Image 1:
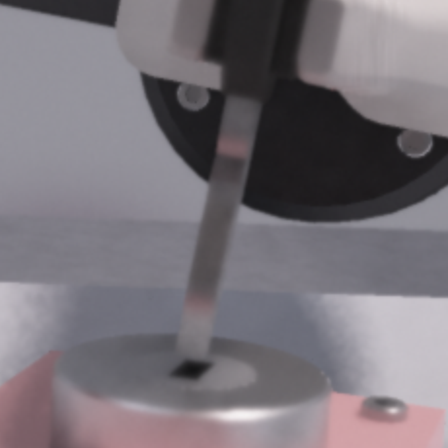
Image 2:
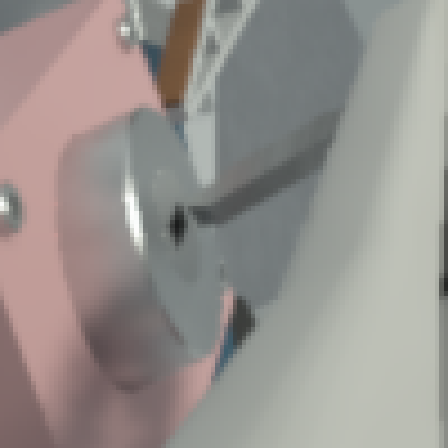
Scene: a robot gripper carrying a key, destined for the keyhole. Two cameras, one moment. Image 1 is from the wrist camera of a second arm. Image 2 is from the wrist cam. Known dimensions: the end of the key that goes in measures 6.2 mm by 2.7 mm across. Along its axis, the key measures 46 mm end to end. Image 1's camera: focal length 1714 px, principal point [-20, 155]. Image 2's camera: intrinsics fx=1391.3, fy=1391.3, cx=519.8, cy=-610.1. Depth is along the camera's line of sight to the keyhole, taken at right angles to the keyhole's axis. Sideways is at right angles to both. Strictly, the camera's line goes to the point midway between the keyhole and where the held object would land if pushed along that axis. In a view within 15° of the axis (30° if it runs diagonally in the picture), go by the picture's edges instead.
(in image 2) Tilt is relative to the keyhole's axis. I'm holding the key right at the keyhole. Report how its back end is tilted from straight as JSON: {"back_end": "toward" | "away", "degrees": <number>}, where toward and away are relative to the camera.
{"back_end": "toward", "degrees": 9}
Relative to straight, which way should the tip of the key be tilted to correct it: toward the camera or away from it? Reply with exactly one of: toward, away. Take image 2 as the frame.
toward
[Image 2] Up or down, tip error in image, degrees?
Down 4°
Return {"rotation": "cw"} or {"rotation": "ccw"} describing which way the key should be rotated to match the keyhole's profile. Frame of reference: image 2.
{"rotation": "cw"}
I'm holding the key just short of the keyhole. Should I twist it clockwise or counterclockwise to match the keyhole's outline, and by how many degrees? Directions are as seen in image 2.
Clockwise, 8 degrees.
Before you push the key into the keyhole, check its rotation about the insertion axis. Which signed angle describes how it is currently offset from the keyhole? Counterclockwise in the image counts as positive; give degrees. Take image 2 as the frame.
+8°
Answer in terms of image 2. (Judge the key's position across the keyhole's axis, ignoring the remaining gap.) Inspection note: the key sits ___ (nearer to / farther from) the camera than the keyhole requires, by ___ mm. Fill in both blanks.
Farther from, 1 mm
